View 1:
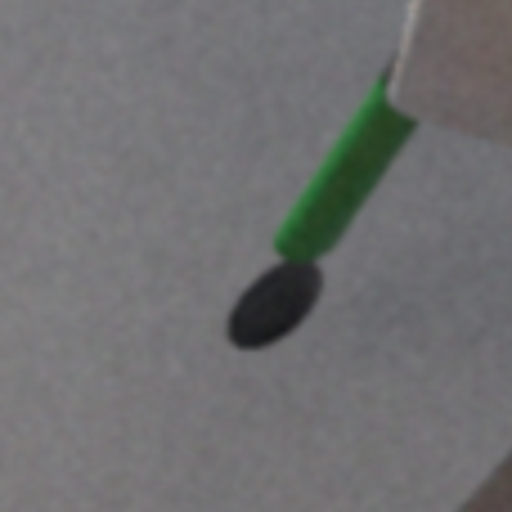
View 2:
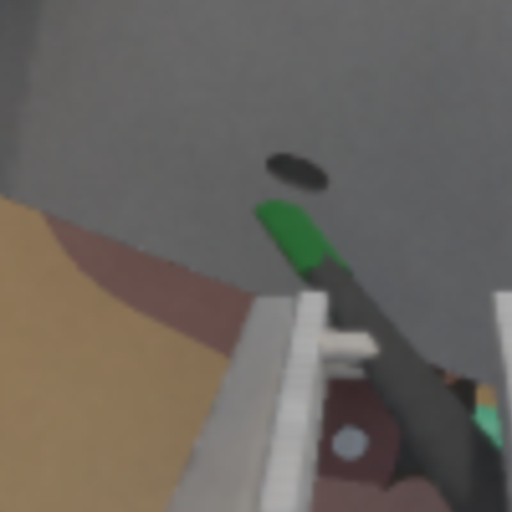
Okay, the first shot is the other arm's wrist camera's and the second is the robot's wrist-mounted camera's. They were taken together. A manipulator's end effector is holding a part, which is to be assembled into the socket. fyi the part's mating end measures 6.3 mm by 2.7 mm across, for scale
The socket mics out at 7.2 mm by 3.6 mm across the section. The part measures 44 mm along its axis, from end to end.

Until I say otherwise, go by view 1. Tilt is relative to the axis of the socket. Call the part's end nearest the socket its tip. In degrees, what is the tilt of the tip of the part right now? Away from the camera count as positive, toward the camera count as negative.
-28.7°
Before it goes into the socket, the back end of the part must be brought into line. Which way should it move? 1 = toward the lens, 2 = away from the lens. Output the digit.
1
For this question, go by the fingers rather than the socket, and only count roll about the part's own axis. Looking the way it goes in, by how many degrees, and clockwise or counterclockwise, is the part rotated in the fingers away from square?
It's rotated 29.1° clockwise away from square.
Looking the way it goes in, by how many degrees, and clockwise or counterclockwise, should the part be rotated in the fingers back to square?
It should be rotated 29.1° counterclockwise back to square.
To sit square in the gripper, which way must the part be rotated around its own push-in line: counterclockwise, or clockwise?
It must be rotated counterclockwise, by 29.1 degrees.
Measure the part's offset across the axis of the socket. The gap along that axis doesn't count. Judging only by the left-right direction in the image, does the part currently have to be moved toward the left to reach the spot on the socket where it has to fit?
Yes
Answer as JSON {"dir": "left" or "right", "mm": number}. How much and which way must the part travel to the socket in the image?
{"dir": "left", "mm": 1}
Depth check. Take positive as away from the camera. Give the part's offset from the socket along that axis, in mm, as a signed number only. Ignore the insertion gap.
-1
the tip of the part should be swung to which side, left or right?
right
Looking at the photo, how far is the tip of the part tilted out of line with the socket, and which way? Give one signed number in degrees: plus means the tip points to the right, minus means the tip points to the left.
-17.7°
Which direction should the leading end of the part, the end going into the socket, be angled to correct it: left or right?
right
